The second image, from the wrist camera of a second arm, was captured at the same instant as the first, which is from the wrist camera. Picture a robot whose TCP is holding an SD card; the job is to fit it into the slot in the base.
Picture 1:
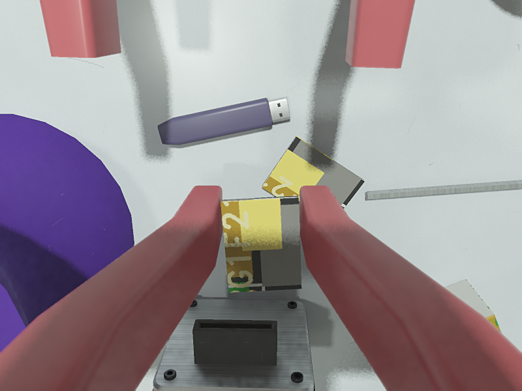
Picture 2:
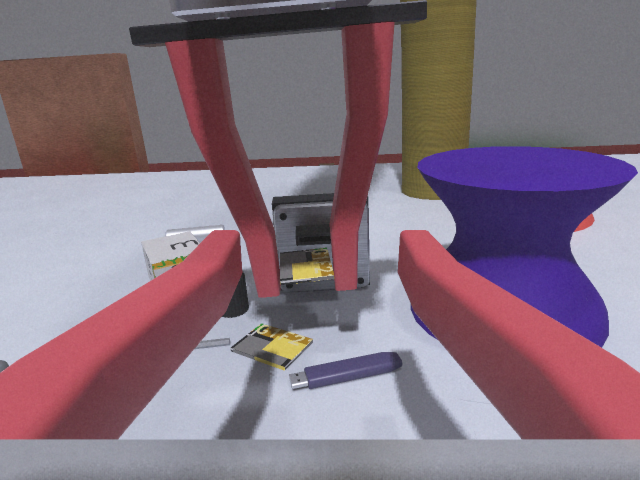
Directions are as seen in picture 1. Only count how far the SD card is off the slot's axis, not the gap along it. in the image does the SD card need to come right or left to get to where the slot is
left
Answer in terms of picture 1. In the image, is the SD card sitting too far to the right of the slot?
Yes
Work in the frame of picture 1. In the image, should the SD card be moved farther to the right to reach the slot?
No
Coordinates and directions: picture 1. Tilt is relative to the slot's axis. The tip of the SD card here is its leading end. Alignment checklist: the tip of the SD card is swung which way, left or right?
right
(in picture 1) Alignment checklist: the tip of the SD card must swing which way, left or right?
left
